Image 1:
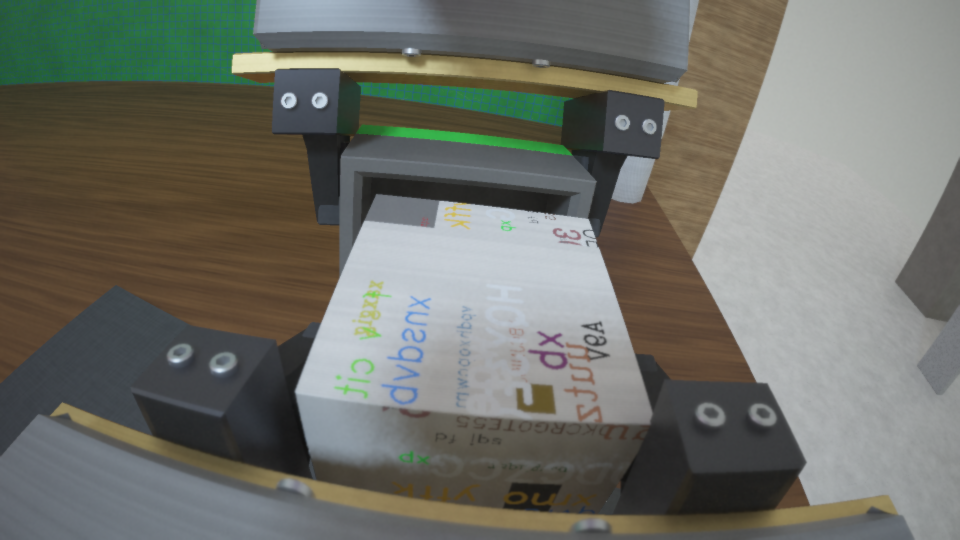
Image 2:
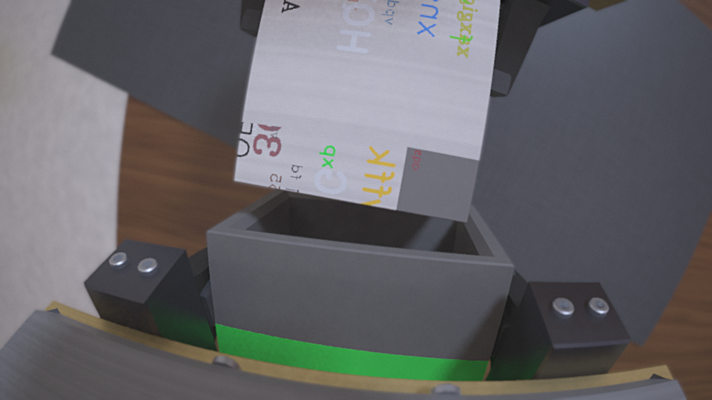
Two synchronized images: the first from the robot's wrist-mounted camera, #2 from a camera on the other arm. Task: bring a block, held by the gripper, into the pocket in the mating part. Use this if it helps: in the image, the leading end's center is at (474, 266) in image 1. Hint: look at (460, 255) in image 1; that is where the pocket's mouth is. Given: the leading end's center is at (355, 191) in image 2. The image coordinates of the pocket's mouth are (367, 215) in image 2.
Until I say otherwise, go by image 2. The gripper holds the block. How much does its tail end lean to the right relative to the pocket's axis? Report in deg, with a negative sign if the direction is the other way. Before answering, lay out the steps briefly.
Leading end at (355, 191)
50 mm back along its center line: (386, 10)
If it were straight, that would be at (368, 2)
The difference has a component of 17.9 px to the right
At about 3.83 px/mm, that's 17.9 / 3.83 = 4.7 mm
Its tail end leans asin(4.7 / 50) = 5° that way, so its leading end points to the left
Final answer: +5
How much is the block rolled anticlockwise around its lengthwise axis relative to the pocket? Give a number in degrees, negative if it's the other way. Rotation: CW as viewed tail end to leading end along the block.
+1
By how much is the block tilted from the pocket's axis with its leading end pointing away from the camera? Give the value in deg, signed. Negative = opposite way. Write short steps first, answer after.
If it were straight, the block would be seen about 77° from end-on
It's seen about 82° from end-on
Its tail end leans 82 - 77 = 5° further from the camera, so its leading end points nearer to the camera
Final answer: -5
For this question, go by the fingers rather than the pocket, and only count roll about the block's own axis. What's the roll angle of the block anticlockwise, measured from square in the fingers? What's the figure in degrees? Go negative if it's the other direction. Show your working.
Across its leading end, its midline runs from (262, 175) to (454, 209)
Square in the fingers, that would run from (259, 176) to (452, 208)
So it's rolled about 5° clockwise
Final answer: -5
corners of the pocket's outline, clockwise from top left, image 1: (361, 178), (572, 198), (544, 319), (358, 307)
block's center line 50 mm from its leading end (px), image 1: (469, 419)
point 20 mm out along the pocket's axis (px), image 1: (465, 293)
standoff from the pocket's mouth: 6.2 mm
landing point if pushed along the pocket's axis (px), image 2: (354, 214)
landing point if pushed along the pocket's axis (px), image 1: (473, 255)
